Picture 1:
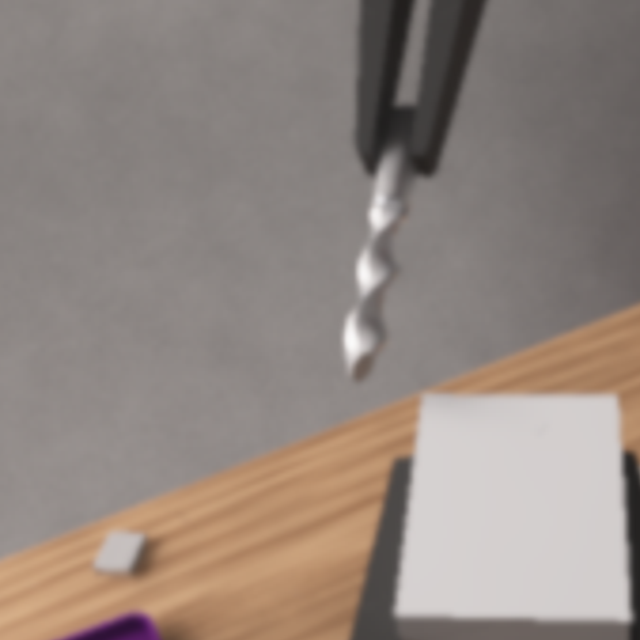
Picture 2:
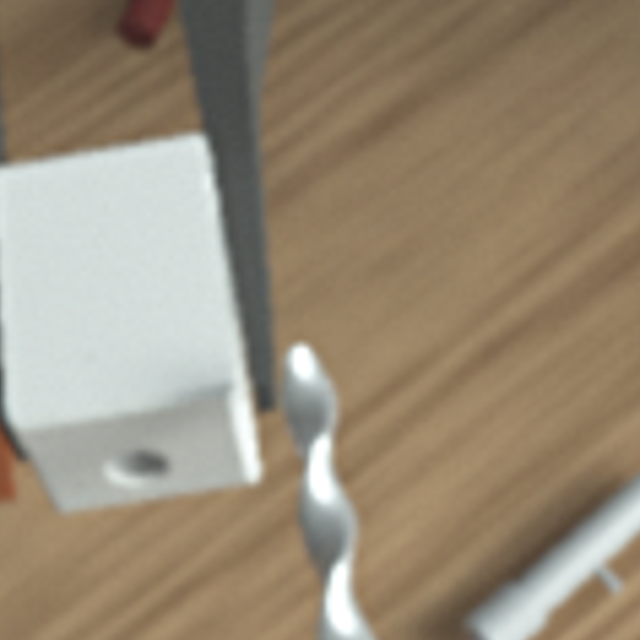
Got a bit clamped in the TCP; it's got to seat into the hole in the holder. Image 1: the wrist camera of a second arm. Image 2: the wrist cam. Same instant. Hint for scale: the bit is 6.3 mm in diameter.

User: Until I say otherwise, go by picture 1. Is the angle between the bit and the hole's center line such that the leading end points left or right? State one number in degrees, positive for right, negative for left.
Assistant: 0
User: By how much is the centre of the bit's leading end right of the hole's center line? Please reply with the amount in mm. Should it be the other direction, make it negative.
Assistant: -25.5
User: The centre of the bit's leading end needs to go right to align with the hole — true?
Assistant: yes
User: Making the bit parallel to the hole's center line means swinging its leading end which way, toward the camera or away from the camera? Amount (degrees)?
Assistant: 0°
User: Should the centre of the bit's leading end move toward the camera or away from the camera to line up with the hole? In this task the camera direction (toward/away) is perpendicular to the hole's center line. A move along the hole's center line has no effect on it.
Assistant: away
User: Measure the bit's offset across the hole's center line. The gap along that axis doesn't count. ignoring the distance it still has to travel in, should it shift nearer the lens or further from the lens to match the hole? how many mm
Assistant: further from the lens, 15.7 mm
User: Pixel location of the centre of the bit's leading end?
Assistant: x=362, y=367
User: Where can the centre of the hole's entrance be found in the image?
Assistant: x=526, y=457
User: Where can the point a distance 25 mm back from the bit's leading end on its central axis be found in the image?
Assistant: x=382, y=259
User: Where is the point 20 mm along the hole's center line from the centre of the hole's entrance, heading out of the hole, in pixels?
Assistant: x=528, y=368
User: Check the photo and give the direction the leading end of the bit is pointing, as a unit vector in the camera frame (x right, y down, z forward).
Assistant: [-0.06, 0.72, -0.69]
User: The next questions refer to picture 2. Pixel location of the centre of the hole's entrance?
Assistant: x=138, y=468
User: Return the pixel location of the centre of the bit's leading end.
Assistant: x=303, y=360
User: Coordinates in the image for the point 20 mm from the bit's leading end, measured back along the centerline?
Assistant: x=325, y=512
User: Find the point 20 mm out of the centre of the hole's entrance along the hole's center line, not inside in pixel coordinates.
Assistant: x=152, y=608
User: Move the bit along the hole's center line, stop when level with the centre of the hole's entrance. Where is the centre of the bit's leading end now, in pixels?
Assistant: x=302, y=359
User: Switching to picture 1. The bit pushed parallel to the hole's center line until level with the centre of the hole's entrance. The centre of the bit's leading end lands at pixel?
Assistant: x=362, y=367
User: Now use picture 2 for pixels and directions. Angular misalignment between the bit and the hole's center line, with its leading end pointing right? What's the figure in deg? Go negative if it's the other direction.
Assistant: 0
